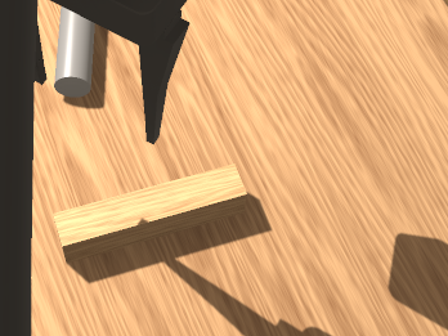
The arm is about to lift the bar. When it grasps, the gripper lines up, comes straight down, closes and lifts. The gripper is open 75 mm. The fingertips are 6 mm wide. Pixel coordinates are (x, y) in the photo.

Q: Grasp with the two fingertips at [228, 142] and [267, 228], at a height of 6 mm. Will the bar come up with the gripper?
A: No.
